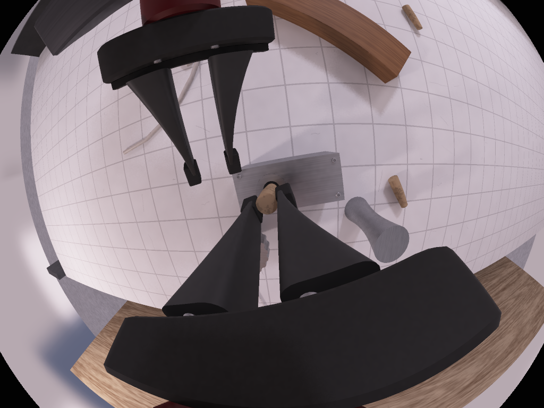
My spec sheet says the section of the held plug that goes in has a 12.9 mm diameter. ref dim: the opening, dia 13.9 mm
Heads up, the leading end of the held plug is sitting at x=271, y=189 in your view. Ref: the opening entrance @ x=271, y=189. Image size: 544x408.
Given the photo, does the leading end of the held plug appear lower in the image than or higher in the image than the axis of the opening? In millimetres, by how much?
0.0 mm
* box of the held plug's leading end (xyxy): [265, 183, 277, 195]
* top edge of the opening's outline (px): x=271, y=181
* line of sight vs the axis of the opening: 13.1 degrees
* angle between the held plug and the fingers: 11.1 degrees
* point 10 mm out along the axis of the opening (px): x=270, y=192
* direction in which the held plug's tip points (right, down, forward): [0.08, -0.28, 0.95]
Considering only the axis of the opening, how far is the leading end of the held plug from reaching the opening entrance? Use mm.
Can't tell exactly when looking along the axis: probably 0 to 2 mm. A look from the side would help.
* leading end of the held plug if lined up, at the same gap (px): x=271, y=189
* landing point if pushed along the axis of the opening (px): x=271, y=189
